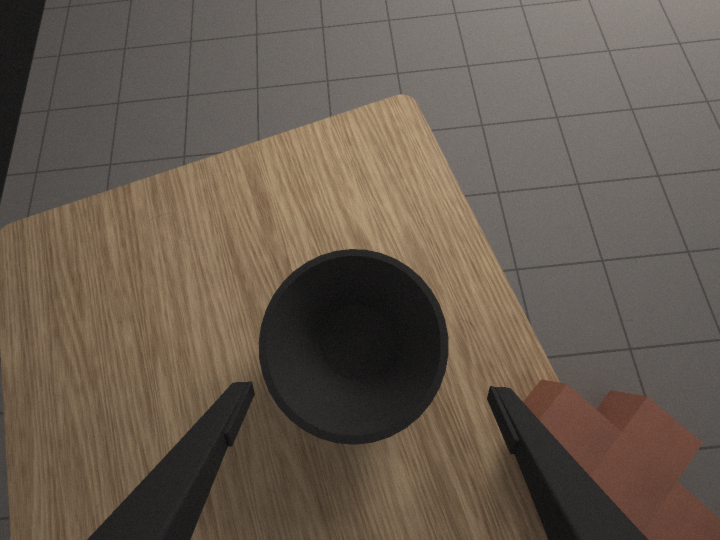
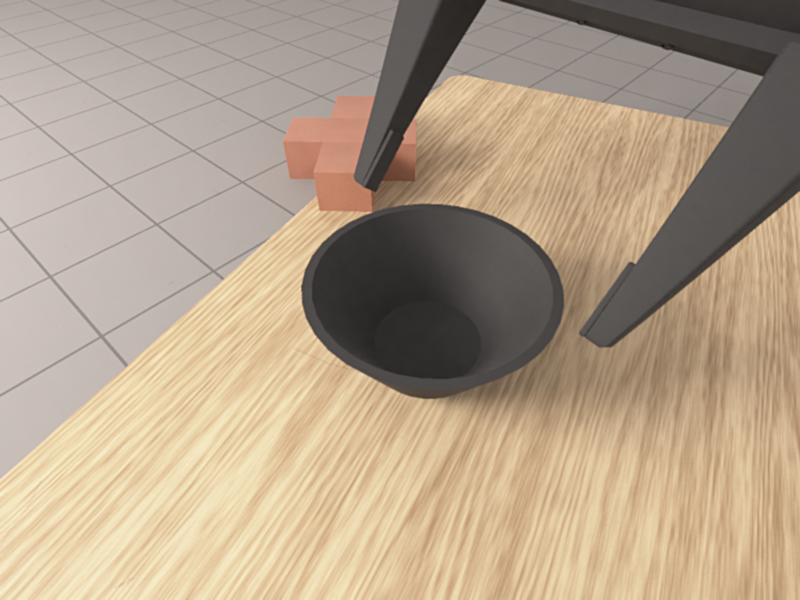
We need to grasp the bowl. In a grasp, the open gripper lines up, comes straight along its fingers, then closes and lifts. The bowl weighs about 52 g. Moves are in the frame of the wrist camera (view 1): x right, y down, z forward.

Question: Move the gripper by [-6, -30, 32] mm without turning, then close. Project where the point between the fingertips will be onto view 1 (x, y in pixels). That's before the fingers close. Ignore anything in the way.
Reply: [357, 314]

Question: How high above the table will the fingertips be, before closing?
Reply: 8 mm

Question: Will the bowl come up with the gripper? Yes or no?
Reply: Yes

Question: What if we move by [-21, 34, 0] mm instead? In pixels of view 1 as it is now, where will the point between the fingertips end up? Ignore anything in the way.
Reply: [324, 463]

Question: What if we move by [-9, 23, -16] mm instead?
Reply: [348, 461]

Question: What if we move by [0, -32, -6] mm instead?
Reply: [369, 321]

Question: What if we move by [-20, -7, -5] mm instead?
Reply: [324, 379]

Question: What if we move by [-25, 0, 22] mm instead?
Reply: [320, 373]

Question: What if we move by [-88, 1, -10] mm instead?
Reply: [163, 401]
